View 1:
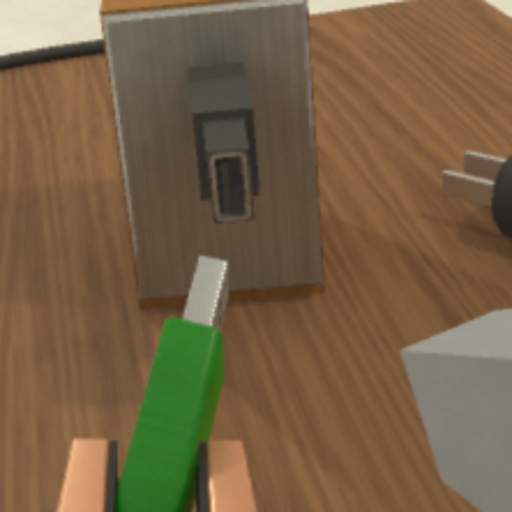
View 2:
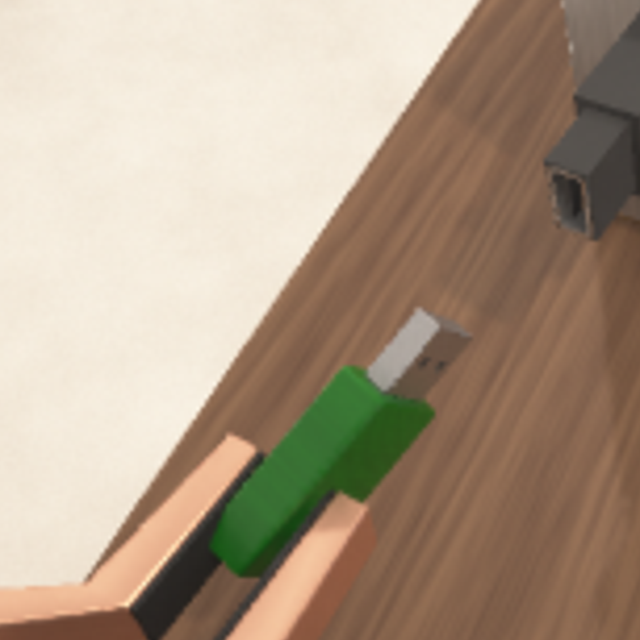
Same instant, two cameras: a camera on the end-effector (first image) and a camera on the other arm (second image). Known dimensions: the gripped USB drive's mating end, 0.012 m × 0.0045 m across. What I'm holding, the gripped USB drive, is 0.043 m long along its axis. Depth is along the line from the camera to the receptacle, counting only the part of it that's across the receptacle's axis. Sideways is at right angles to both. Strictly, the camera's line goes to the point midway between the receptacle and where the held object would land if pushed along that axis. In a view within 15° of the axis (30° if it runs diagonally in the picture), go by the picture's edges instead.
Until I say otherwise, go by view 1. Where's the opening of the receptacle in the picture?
[230, 187]
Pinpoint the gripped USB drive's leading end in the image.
[214, 274]
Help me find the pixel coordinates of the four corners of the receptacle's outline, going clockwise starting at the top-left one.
[214, 158], [242, 155], [247, 215], [219, 218]
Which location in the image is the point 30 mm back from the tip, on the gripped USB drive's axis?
[165, 466]
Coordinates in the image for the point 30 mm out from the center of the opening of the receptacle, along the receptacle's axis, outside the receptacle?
[243, 280]
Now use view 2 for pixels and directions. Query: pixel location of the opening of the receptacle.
[570, 203]
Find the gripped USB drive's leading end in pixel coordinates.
[447, 323]
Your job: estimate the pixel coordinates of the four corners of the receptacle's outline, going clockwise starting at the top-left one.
[551, 170], [580, 180], [588, 234], [560, 224]
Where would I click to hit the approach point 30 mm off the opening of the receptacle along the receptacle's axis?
[462, 346]
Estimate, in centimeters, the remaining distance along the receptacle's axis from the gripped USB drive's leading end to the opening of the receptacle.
2.73 cm
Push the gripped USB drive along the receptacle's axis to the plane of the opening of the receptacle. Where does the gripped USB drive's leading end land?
[546, 195]
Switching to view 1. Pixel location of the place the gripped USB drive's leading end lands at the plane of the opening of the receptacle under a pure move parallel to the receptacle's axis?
[207, 190]
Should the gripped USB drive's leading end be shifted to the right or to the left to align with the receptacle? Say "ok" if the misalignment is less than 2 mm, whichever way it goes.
right
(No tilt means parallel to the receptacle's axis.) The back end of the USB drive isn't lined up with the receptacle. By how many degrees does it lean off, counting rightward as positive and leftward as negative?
-19°
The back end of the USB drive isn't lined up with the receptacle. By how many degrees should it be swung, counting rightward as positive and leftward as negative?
+19°
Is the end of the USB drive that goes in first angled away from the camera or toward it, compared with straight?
toward
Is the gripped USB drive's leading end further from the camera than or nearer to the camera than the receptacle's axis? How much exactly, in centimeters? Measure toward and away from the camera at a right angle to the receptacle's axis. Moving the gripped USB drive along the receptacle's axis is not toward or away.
further, 0.01 cm
